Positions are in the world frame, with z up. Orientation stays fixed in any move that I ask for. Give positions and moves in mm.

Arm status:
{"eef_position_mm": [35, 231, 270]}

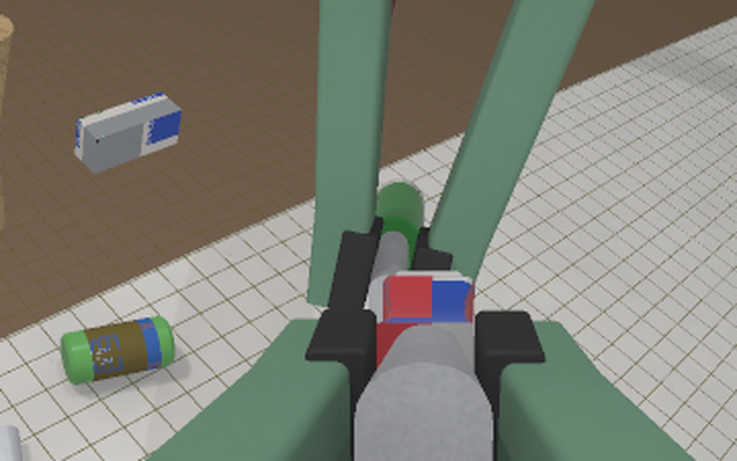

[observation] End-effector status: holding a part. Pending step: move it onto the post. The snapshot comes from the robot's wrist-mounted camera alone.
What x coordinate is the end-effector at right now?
35 mm
